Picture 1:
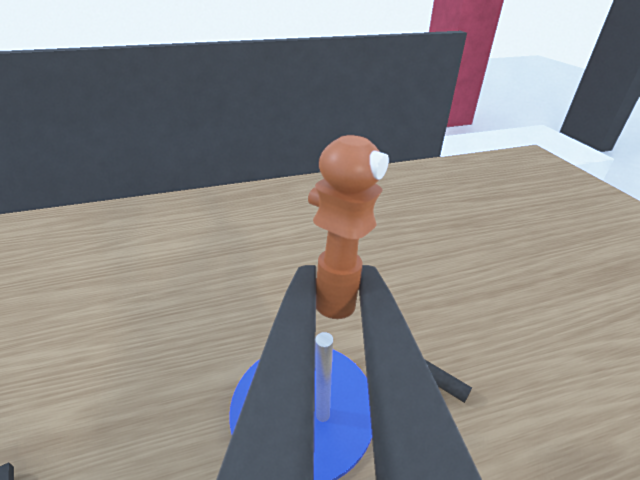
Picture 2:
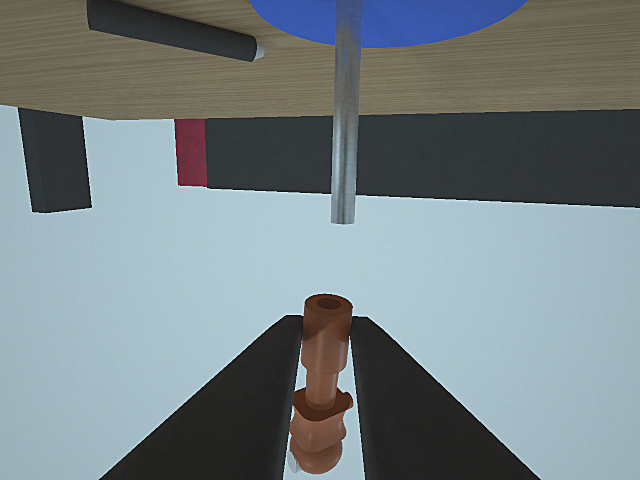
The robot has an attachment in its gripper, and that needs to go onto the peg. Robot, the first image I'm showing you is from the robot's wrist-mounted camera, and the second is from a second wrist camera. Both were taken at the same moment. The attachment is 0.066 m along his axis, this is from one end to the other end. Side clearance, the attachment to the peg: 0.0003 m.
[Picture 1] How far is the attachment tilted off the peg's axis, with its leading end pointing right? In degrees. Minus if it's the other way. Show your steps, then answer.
Leading end at (335, 304)
50 mm back along its center line: (348, 190)
If it were straight, that would be at (340, 195)
The difference has a component of 8.5 px right
At about 3.16 px/mm, that's 8.5 / 3.16 = 2.7 mm
Its tail end leans asin(2.7 / 50) = 3° that way, so its leading end points left
So: -3
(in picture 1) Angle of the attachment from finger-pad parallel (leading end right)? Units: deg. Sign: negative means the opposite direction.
-4
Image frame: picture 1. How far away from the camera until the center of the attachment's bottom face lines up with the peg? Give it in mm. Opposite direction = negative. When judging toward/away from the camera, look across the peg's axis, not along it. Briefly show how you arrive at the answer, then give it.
Picture 1: leading end at (335, 304), peg at (324, 339)
Picture 2: leading end at (328, 303), peg at (342, 222)
Let g be the gap along the axis, d the offset away from picture 1's camera, and s the offset to the right in picture 1
s ≈ 4.0 mm
In picture 1 it looks 13.3 mm out along the axis: 0.61 g + 0.79 d - 0.02 s = 13.3
In picture 2 it looks 27.0 mm out along the axis: 0.99 g - 0.15 d + 0.01 s = 27.0
Solving: g = 26.7 mm, d = -3.7 mm
So: 3.7
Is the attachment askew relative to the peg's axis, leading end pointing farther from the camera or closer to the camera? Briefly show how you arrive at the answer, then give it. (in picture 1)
Leading end at (335, 304)
50 mm back along its center line: (348, 190)
If it were straight, that would be at (340, 195)
The difference has a component of 6.0 px farther from the camera
At about 1.6 px/mm, that's 6.0 / 1.6 = 3.8 mm
Its tail end leans asin(3.8 / 50) = 4° that way, so its leading end points closer to the camera
So: closer
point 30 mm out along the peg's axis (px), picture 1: (325, 291)
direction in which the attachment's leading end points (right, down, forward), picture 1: [-0.07, 0.83, 0.55]
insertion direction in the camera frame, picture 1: [-0.01, 0.79, 0.61]
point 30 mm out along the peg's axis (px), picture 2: (339, 308)
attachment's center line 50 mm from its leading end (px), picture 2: (317, 426)
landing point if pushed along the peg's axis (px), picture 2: (330, 224)
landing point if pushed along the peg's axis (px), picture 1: (333, 346)
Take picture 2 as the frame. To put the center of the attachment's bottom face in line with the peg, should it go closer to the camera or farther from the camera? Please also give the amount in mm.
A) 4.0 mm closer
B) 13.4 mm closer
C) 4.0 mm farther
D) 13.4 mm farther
C
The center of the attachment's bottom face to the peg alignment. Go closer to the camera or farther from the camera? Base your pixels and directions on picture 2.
farther
